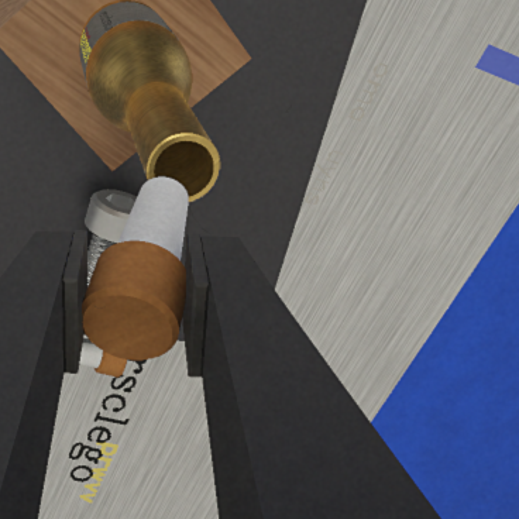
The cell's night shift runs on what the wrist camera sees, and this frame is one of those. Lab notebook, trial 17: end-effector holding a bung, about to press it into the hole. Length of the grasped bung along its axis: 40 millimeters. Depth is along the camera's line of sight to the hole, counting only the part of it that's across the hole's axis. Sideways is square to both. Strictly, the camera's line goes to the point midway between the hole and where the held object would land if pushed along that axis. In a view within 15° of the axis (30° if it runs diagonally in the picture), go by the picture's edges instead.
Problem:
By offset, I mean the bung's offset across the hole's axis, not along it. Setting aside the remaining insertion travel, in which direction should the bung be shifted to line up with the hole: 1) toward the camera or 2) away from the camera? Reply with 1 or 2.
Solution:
1
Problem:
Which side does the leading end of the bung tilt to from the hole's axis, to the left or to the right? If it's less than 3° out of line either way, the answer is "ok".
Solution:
Right
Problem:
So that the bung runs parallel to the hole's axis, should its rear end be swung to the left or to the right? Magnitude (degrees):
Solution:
Right, 21°
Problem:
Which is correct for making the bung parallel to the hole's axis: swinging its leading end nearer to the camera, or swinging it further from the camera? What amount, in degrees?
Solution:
Further, 3°
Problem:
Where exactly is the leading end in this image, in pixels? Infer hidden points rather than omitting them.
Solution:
[163, 197]
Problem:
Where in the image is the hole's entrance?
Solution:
[184, 169]
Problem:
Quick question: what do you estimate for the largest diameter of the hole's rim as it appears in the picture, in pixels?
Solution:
61 px
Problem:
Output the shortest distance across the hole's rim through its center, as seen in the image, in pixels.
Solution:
55 px
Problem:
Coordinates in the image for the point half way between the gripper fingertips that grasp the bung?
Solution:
[135, 273]
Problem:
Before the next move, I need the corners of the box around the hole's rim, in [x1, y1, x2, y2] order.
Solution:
[154, 140, 213, 197]
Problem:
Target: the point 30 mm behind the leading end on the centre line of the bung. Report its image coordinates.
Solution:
[137, 292]
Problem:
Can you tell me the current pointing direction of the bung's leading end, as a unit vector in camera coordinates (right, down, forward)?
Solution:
[0.19, -0.65, 0.73]
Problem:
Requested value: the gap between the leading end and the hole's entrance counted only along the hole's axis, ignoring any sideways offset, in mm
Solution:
5 mm
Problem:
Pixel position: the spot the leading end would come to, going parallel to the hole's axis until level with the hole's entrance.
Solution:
[160, 189]
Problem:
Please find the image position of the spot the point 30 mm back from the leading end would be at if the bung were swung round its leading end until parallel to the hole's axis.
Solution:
[191, 267]
